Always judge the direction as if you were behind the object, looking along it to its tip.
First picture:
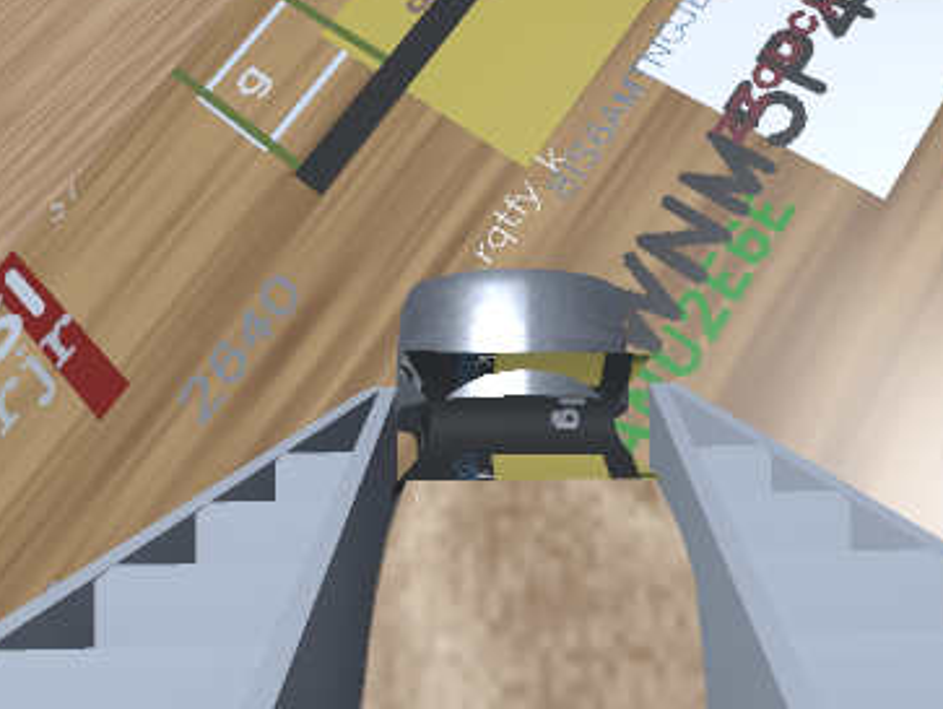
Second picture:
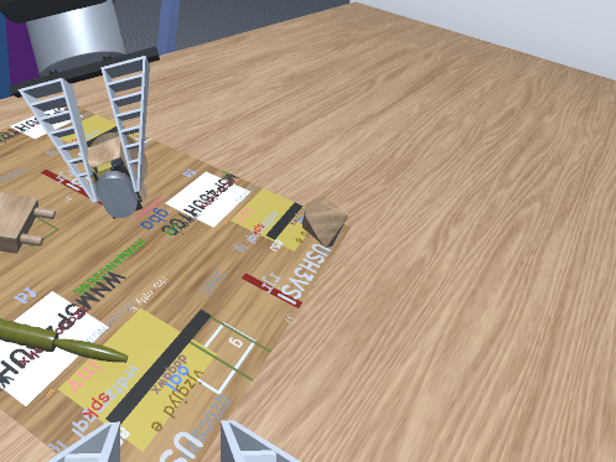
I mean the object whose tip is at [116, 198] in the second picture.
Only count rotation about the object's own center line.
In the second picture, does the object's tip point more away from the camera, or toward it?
toward
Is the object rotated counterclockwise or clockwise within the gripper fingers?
clockwise
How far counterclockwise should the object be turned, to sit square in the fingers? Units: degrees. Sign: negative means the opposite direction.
7
